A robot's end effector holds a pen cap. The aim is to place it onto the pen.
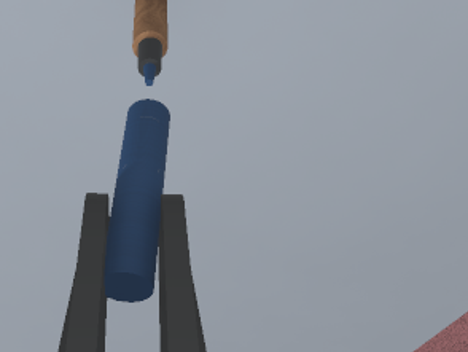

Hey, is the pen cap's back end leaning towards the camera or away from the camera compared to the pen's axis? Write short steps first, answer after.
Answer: Leading end at (148, 115)
50 mm back along its center line: (129, 263)
If it were straight, that would be at (145, 258)
The difference has a component of 6.0 px away from the camera
At about 2.75 px/mm, that's 6.0 / 2.75 = 2.2 mm
Its back end leans asin(2.2 / 50) = 3° that way, so its leading end points towards the camera
=> Away

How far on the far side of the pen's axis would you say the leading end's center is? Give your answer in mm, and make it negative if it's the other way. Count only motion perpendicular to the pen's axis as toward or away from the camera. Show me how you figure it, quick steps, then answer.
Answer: Leading end at (148, 115), pen at (149, 83)
Gap along the axis ≈ 17.0 mm
Pushed straight on, it lands at (149, 79)
Its miss has a component of 3.7 px towards the camera
Scale that way ≈ 2.8 px/mm
Offset = 3.7 / 2.8 = 1.3 mm
=> -1.3
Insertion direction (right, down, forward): [0.04, -0.74, 0.68]
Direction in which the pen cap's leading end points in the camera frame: [0.11, -0.76, 0.64]
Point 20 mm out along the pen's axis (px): (148, 125)
